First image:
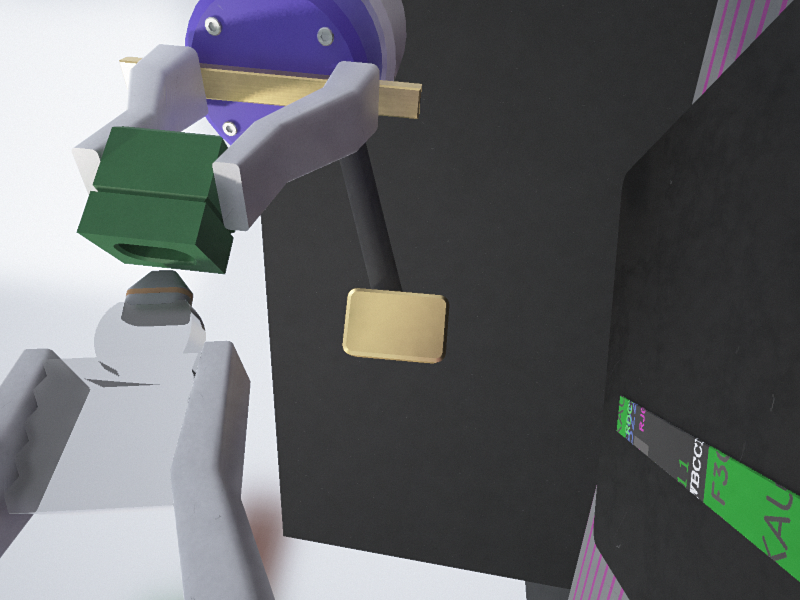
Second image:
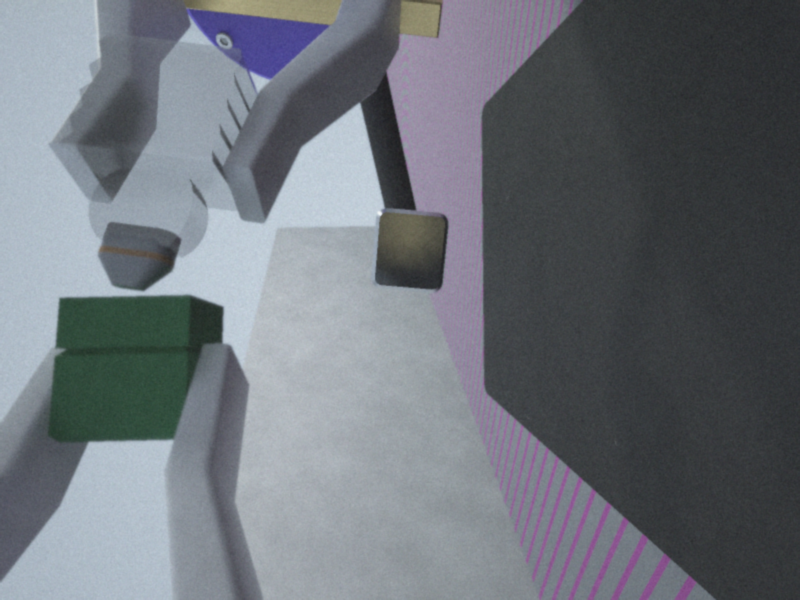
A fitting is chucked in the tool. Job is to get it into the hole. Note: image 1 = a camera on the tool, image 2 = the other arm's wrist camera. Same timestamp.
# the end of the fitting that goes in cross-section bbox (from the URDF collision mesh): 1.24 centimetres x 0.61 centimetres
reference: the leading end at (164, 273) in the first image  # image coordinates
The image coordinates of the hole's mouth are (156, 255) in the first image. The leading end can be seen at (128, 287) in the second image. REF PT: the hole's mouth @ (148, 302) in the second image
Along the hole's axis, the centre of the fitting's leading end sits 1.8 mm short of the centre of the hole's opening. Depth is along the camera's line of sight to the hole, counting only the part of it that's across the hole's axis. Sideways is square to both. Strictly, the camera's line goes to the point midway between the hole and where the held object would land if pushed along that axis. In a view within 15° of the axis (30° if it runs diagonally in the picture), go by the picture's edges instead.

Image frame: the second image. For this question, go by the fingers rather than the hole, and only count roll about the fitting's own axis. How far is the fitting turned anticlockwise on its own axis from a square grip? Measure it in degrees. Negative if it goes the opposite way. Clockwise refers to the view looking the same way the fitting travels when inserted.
0
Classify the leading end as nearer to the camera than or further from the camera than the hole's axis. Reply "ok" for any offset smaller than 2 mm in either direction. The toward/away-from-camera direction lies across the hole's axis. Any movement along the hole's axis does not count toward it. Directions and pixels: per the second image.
Nearer
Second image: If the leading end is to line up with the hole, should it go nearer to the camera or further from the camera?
Further
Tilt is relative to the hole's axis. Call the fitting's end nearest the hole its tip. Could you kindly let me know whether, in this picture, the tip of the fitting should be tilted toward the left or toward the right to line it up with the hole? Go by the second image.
The tip should be tilted toward the right.
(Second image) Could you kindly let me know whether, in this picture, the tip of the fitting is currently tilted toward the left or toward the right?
The tip is tilted toward the left.
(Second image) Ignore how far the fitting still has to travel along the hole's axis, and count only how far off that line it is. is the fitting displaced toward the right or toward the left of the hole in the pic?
toward the left
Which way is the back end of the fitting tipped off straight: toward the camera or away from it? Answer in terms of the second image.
The back end is tipped away from the camera.
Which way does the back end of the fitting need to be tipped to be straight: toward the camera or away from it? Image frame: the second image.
The back end needs to be tipped toward the camera.
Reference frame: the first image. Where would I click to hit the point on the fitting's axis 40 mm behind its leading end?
(126, 477)
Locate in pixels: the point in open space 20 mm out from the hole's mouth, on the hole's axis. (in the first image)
(128, 354)
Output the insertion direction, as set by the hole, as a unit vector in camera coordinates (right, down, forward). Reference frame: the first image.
[0.11, -0.95, 0.29]
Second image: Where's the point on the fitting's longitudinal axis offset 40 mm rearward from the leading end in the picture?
(187, 96)
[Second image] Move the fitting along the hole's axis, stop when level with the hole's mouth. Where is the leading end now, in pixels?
(127, 297)
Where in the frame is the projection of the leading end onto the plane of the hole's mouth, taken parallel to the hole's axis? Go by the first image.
(166, 265)
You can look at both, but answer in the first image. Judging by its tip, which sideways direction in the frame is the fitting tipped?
Left
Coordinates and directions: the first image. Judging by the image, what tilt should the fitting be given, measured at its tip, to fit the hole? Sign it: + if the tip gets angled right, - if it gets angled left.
4°
